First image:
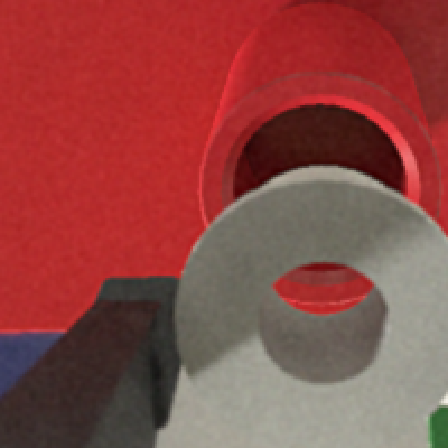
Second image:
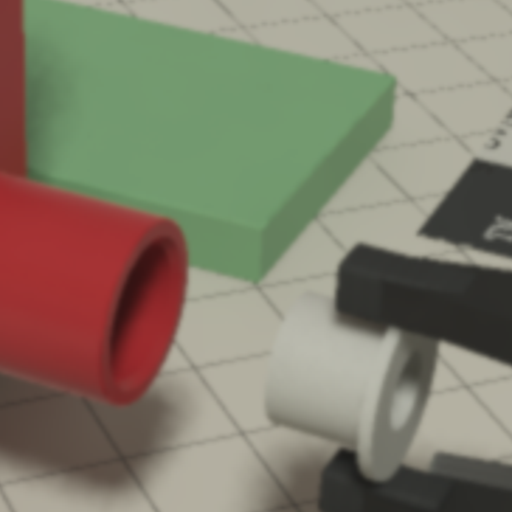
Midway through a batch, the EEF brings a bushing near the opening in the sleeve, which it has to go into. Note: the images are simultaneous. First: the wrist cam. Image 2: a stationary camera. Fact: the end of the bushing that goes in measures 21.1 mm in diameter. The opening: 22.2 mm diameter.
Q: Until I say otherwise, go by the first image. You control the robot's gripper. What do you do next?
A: It's lined up and straight, so guide it straight in.
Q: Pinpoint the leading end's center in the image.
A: (322,260)
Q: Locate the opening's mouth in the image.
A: (320,192)
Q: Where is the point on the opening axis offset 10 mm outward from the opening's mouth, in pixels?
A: (320,216)
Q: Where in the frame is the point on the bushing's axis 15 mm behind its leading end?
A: (323,310)
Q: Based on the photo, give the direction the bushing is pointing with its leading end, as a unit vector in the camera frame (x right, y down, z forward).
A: [-0.03, -0.33, 0.94]
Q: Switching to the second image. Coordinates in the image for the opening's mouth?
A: (146,313)
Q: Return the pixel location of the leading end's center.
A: (292,357)
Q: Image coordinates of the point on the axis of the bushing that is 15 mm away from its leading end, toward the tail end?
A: (383,383)
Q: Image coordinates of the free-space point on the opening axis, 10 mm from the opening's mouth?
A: (204,330)
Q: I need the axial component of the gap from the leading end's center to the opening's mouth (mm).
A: 25.2 mm
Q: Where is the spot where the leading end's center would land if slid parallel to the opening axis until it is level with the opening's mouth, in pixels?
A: (145,315)
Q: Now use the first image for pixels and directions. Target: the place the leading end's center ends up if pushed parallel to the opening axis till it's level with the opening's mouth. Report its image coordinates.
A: (322,194)
